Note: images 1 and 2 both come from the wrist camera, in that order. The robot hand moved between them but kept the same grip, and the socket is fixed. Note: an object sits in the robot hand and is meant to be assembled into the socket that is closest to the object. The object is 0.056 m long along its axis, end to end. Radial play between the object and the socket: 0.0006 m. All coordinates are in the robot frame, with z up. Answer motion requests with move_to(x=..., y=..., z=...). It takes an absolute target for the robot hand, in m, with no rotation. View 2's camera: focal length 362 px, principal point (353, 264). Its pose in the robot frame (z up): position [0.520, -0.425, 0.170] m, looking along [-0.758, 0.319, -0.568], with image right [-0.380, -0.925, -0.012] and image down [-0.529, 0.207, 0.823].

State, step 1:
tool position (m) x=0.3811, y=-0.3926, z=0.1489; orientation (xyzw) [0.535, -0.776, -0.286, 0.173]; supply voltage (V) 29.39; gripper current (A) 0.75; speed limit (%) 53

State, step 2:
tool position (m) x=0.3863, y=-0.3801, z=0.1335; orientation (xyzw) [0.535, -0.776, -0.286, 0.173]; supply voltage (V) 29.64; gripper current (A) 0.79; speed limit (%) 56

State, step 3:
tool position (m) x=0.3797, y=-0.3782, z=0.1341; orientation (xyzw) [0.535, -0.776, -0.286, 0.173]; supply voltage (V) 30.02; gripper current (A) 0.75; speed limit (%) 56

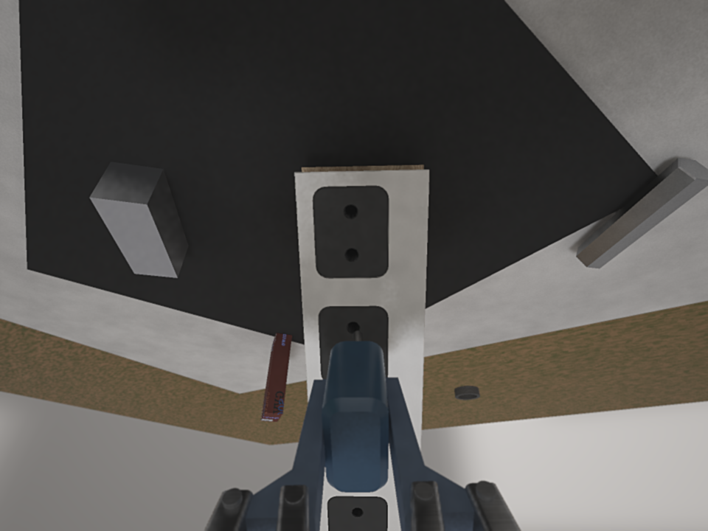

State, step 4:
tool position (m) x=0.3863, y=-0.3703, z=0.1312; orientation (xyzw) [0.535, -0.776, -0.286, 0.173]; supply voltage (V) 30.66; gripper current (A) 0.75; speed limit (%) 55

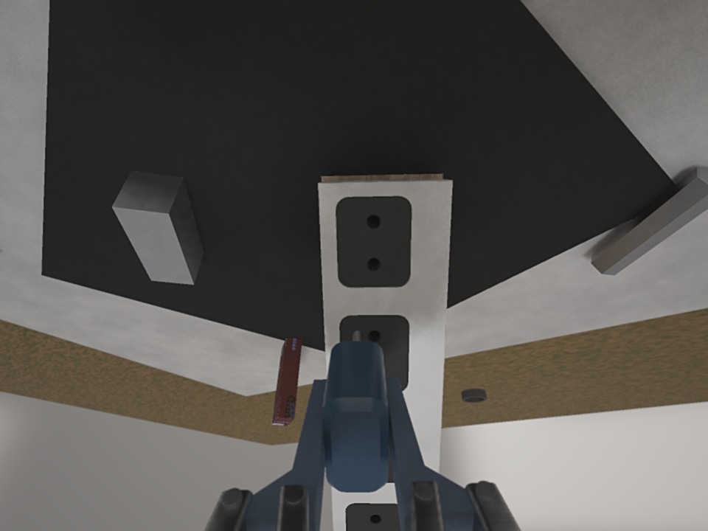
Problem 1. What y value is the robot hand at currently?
-0.3703

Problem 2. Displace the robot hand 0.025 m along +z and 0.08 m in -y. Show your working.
Now at x=0.3863, y=-0.3703, z=0.1312
Move by x=0.0000, y=-0.0800, z=0.0250
x: 0.3863 + 0.0000 = 0.3863
y: -0.3703 - 0.0800 = -0.4503
z: 0.1312 + 0.0250 = 0.1562
=> move_to(x=0.3863, y=-0.4503, z=0.1562)

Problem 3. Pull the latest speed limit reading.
55%
